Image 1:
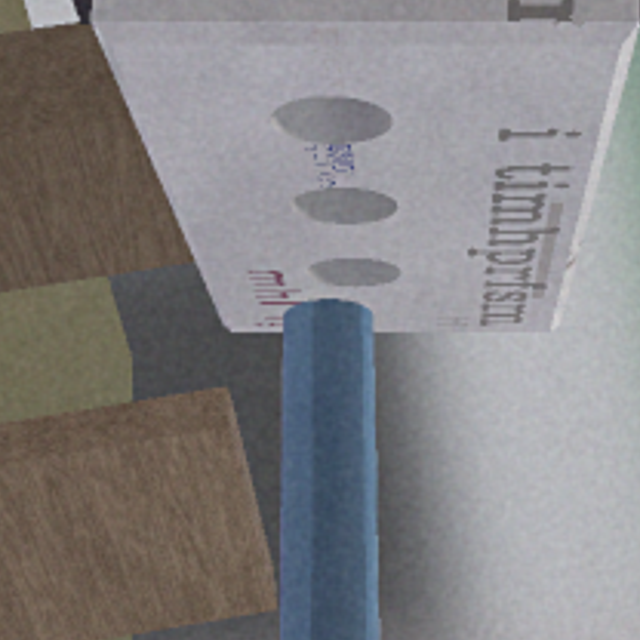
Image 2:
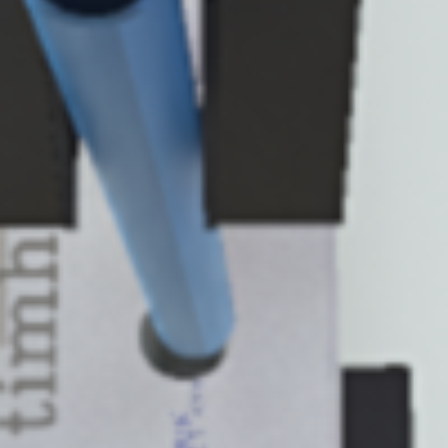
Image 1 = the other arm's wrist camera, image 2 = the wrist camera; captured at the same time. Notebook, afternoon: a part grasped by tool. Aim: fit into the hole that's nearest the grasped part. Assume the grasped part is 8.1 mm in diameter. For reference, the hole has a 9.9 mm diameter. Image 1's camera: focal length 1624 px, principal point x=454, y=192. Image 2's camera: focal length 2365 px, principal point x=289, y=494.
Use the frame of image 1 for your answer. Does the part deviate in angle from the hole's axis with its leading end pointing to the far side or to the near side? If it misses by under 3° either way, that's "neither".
Far side

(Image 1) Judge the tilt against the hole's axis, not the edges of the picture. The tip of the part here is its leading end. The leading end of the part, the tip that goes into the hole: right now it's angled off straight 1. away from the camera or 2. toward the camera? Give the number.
1

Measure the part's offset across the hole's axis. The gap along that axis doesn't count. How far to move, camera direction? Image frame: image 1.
1.1 mm away from the camera.

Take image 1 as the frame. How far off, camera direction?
1.1 mm too close to the camera.

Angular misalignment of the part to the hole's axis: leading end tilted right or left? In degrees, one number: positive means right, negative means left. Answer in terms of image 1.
-1

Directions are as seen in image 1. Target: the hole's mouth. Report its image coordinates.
x=344, y=206

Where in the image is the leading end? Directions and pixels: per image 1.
x=328, y=317

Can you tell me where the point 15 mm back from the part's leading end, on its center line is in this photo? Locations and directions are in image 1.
x=328, y=479

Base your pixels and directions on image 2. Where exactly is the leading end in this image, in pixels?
x=195, y=317

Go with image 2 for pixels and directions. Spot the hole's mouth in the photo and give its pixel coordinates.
x=184, y=335

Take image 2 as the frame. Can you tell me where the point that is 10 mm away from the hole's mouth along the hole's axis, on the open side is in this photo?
x=183, y=309

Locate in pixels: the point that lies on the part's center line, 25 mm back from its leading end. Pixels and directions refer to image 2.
x=183, y=276

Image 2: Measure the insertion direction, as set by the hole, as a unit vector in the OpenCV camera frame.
[-0.03, 0.21, 0.98]

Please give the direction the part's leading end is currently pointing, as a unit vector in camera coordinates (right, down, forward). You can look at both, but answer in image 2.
[0.00, 0.08, 1.00]

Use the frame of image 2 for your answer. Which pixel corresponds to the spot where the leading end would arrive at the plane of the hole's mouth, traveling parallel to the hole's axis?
x=196, y=346

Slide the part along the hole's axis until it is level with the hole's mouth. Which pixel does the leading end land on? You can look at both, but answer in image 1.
x=330, y=202

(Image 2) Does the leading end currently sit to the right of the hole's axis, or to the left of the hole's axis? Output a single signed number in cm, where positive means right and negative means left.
0.11

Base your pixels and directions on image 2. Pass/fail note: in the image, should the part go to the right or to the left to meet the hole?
To the left
